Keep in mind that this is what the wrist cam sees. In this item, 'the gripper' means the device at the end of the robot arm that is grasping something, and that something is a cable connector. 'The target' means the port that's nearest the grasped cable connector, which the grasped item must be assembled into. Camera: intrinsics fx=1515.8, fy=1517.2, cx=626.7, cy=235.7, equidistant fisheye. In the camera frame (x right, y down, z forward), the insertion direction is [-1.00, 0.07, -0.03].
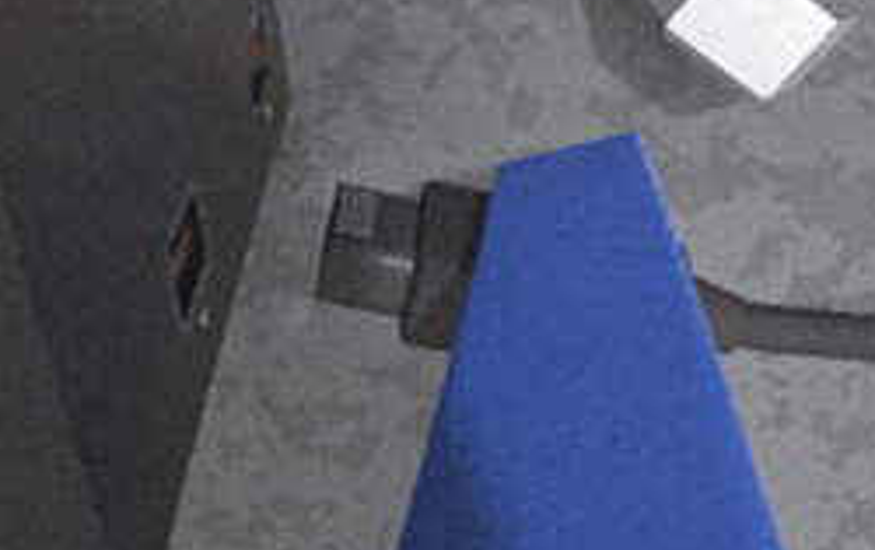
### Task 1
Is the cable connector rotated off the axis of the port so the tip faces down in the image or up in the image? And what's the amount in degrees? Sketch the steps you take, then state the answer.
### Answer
Tip at (325, 239)
10 mm back along its center line: (426, 261)
If it were straight, that would be at (428, 232)
The difference has a component of 28.8 px down in the image
At about 10.42 px/mm, that's 28.8 / 10.42 = 2.8 mm
Its rear end leans asin(2.8 / 10) = 16° that way, so its tip points up in the image
Answer: 16 degrees up
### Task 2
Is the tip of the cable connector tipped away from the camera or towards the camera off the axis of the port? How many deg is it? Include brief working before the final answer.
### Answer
If it were straight, the cable connector would be seen about 81° from end-on
It's seen about 92° from end-on
Its rear end leans 92 - 81 = 11° away from the camera, so its tip points towards the camera
Answer: 11 degrees towards
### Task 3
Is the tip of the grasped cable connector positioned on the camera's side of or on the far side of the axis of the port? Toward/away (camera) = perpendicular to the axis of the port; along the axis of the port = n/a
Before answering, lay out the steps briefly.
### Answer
Tip at (325, 239), port at (188, 254)
Gap along the axis ≈ 10.9 mm
Pushed straight in, it lands at (216, 247)
Its miss has a component of 28.6 px away from the camera
Scale that way ≈ 2.58 px/mm
Offset = 28.6 / 2.58 = 11.1 mm
Answer: far side
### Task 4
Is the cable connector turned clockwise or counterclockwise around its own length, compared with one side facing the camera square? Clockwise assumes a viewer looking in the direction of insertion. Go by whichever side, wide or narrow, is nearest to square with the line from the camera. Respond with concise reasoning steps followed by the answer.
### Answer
Across its tip, its midline runs from (318, 271) to (333, 207)
Square to the camera, that would run from (318, 277) to (333, 202)
So it's rolled about 32° counterclockwise
Answer: counterclockwise
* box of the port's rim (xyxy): [168, 191, 205, 321]
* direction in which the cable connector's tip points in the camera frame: [-0.95, -0.21, -0.22]
